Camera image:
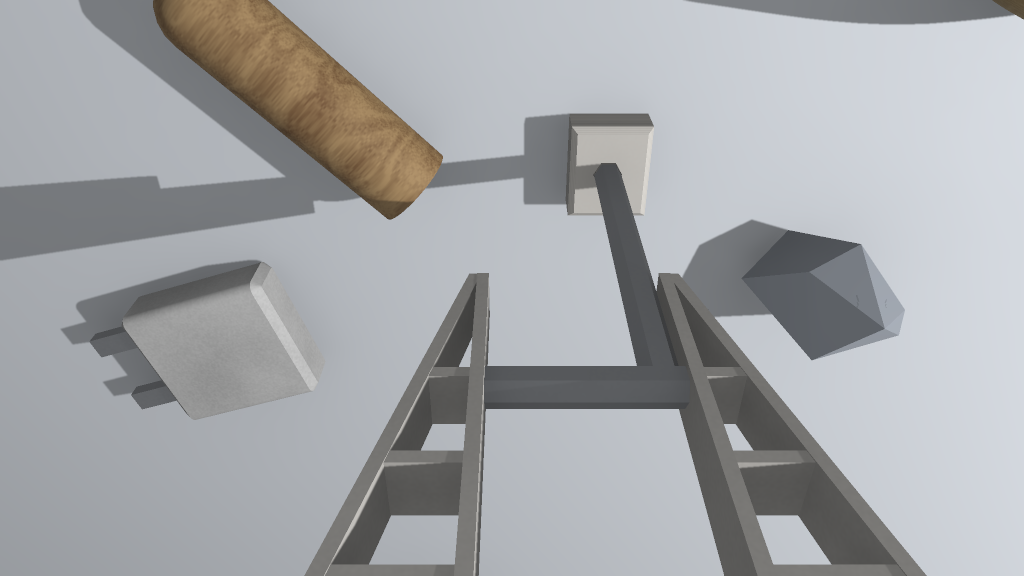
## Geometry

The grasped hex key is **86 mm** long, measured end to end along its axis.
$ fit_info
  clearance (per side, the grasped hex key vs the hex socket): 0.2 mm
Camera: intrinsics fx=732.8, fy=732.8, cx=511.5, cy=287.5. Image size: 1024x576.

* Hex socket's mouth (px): (607, 174)
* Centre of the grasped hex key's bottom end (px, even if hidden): (607, 174)
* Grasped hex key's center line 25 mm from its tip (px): (619, 220)
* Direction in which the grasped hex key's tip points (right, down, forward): [0.00, -0.55, 0.84]
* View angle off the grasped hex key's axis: 25 deg
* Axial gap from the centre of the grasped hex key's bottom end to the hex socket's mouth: 0.2 mm
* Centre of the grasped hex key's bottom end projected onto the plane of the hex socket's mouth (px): (607, 174)
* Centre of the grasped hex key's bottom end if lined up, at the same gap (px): (607, 175)

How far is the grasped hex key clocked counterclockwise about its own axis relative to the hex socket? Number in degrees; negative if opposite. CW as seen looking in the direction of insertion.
0

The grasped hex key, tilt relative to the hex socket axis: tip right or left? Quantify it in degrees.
0 deg

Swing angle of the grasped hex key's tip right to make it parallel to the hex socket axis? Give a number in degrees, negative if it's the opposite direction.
0
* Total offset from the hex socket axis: 0.0 mm
